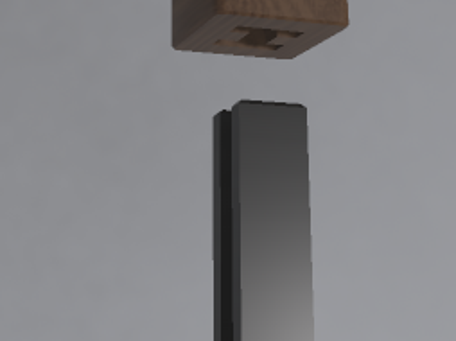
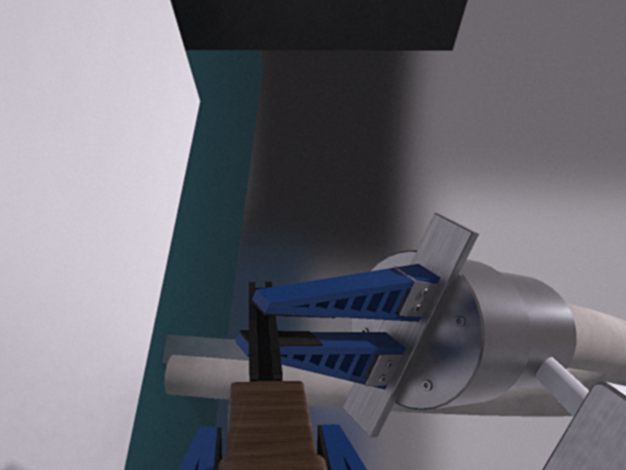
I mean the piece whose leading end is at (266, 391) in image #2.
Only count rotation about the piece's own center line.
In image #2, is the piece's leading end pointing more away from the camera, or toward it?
toward

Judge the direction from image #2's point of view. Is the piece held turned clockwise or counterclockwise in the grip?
counterclockwise

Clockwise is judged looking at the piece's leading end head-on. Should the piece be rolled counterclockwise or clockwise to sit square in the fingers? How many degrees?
21 deg clockwise

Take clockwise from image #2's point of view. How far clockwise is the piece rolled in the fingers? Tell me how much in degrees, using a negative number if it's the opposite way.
-21
